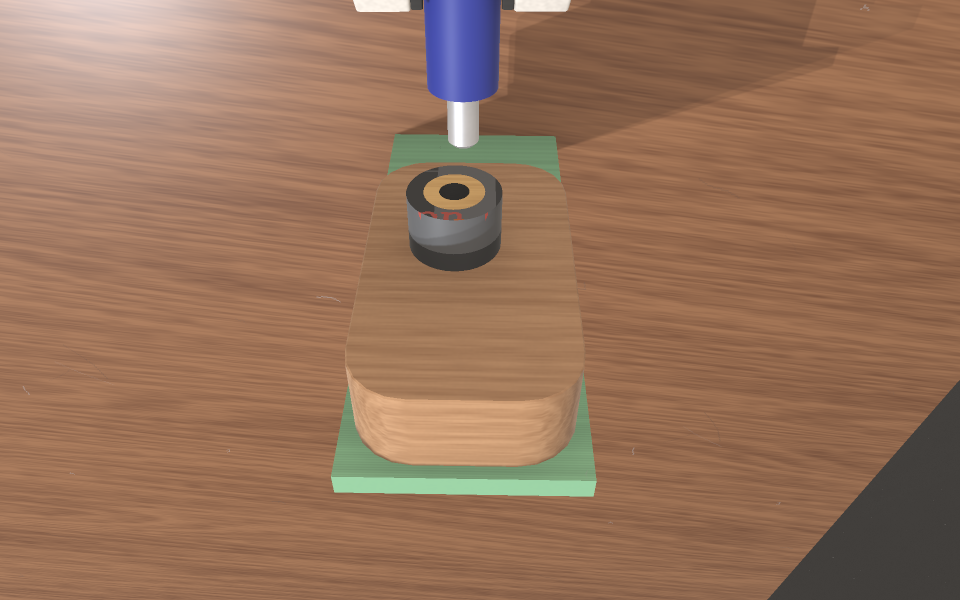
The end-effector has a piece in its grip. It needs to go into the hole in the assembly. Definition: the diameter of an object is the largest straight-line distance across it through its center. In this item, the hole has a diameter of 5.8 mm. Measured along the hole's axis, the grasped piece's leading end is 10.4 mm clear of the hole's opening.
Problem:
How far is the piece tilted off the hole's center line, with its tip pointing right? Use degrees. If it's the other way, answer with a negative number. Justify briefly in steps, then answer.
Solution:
Tip at (463, 143)
20 mm back along its center line: (462, 33)
If it were straight, that would be at (462, 34)
The difference has a component of 0.1 px right
At about 6.21 px/mm, that's 0.1 / 6.21 = 0.0 mm
Its back end leans asin(0.0 / 20) = 0° that way
Answer: 0
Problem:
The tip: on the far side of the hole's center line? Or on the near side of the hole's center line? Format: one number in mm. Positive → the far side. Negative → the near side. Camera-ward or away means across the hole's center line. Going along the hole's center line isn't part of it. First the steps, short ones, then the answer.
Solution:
Tip at (463, 143), hole at (454, 191)
Gap along the axis ≈ 10.4 mm
Pushed straight in, it lands at (463, 191)
Its miss has a component of 0.1 px to the far side
Scale that way ≈ 3.03 px/mm
Offset = 0.1 / 3.03 = 0.0 mm
Answer: 0.0
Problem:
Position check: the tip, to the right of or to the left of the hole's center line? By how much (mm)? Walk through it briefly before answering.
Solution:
Tip at (463, 143), hole at (454, 191)
Gap along the axis ≈ 10.4 mm
Pushed straight in, it lands at (463, 191)
Its miss has a component of 9.4 px right
Scale that way ≈ 5.31 px/mm
Offset = 9.4 / 5.31 = 1.8 mm
Answer: Right, 1.8 mm
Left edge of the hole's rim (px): (439, 191)
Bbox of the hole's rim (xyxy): [439, 183, 469, 200]
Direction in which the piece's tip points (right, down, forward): [-0.01, 0.74, 0.67]
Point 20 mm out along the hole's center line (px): (452, 93)
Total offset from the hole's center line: 1.8 mm
